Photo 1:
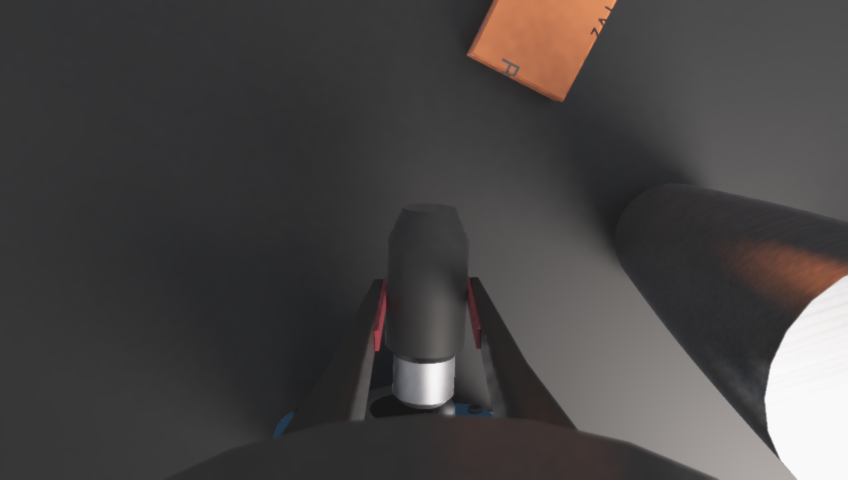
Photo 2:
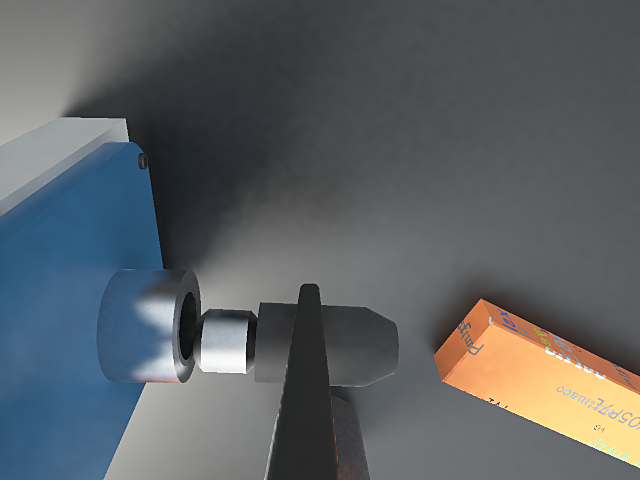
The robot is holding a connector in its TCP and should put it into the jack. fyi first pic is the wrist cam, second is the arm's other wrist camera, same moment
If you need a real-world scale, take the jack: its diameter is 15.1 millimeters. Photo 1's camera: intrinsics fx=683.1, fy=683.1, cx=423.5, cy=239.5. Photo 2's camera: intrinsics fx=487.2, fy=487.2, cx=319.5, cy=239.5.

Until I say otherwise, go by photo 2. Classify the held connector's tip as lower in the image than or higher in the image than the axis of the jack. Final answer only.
lower
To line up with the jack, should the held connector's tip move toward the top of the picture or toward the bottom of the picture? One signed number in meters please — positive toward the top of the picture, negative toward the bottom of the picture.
0.0031
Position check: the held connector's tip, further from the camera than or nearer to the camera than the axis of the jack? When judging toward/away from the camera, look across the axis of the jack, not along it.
further
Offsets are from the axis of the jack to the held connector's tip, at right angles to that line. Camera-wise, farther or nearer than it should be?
Farther
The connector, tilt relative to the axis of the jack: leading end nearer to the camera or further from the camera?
nearer
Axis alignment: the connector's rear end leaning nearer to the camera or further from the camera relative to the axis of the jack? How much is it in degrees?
further, 3°
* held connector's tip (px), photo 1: (422, 399)
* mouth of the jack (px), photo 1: (401, 407)
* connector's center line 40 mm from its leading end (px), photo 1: (428, 233)
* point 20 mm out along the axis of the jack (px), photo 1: (399, 327)
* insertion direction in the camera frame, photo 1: [0.02, 0.97, 0.23]
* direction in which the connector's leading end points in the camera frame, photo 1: [-0.03, 0.98, 0.21]
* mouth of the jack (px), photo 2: (188, 325)
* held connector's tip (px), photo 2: (197, 339)
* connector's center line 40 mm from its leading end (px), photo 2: (368, 346)
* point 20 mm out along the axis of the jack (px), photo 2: (277, 326)
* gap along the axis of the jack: 0.0013 m
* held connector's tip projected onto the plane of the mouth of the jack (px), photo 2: (191, 339)
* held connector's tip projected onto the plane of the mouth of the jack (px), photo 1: (422, 404)
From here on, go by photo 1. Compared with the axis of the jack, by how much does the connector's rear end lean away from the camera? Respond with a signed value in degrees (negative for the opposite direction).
1
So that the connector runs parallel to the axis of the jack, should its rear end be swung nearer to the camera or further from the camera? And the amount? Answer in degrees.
nearer, 1°
